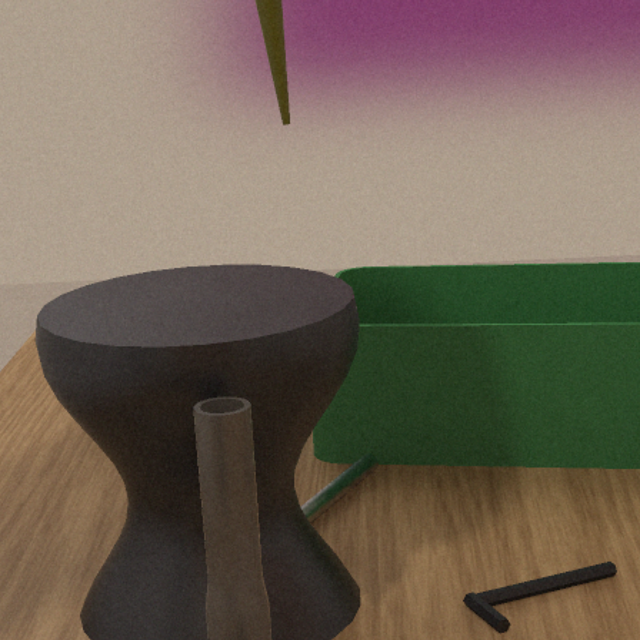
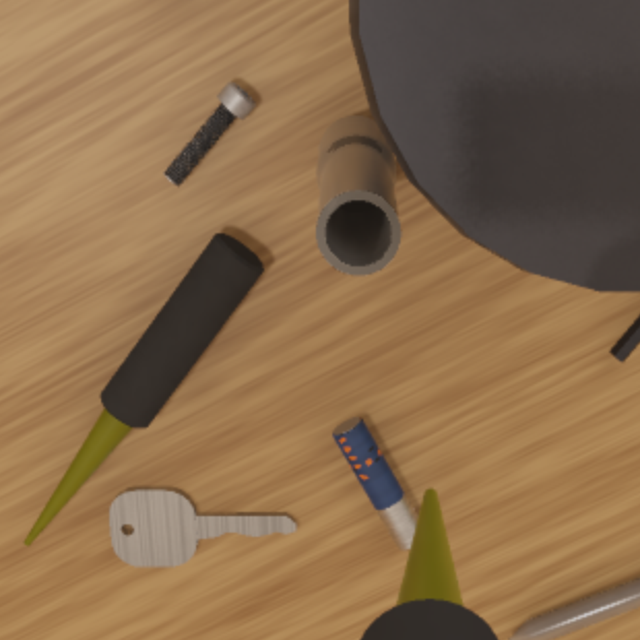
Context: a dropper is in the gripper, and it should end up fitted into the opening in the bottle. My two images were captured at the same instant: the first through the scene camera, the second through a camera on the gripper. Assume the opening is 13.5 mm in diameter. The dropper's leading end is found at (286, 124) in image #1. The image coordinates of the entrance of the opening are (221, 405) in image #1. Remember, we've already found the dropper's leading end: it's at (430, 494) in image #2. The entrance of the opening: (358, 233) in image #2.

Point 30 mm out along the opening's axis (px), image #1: (214, 308)
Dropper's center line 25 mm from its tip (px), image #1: (272, 29)
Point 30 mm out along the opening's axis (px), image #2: (359, 269)
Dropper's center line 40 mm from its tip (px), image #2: (429, 608)
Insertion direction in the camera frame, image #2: [-0.06, -0.43, 0.90]
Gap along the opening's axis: 81 mm
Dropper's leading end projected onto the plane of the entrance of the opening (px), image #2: (407, 337)
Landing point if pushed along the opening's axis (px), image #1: (301, 404)

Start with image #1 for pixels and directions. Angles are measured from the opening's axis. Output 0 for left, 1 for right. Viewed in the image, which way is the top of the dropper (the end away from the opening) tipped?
0

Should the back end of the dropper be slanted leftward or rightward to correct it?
It should be slanted rightward.

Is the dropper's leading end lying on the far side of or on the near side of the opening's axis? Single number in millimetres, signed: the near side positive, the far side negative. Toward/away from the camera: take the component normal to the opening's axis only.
3

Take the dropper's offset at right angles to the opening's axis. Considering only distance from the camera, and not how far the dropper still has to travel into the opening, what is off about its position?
It is too close to the camera

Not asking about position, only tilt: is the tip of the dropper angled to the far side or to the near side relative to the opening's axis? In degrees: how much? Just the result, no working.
Far side, 1°

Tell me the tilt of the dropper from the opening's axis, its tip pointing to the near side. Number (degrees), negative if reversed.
-1

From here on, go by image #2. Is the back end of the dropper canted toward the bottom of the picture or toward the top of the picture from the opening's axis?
Up

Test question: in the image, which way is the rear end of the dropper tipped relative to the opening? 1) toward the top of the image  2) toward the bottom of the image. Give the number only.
1
